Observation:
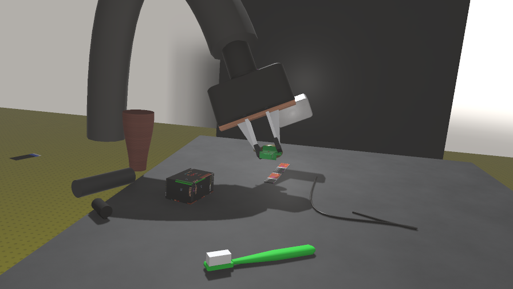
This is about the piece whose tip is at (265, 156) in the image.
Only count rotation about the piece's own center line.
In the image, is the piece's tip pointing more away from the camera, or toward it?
toward

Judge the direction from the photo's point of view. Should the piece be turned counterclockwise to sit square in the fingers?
yes

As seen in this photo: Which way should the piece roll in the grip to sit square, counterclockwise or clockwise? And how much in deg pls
counterclockwise, 25 degrees

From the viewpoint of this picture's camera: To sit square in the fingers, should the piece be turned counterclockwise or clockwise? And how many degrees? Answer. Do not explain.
counterclockwise, 25 degrees

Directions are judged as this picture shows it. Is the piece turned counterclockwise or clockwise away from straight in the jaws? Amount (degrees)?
clockwise, 25 degrees
